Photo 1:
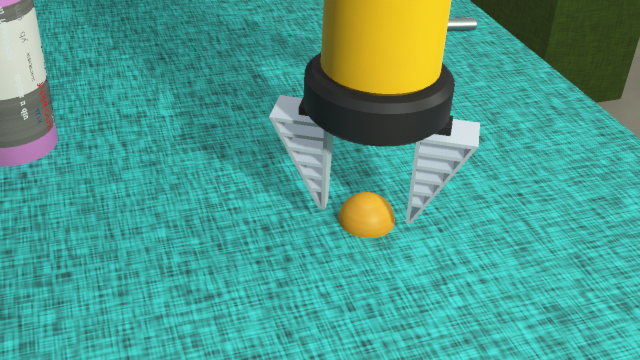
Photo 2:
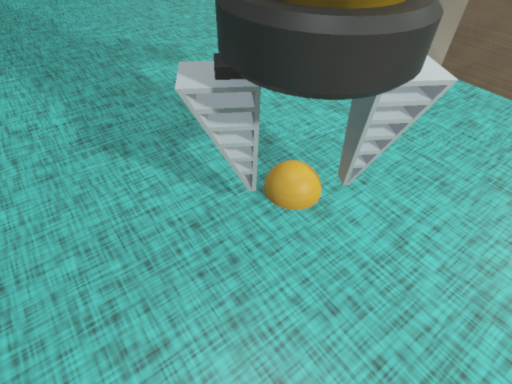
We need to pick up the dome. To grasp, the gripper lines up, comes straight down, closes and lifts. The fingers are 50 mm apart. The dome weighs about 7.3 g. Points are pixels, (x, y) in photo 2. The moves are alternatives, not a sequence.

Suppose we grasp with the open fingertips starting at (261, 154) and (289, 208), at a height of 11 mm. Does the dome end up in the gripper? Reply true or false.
false

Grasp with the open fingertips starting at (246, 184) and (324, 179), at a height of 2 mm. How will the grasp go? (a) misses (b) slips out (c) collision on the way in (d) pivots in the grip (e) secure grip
e
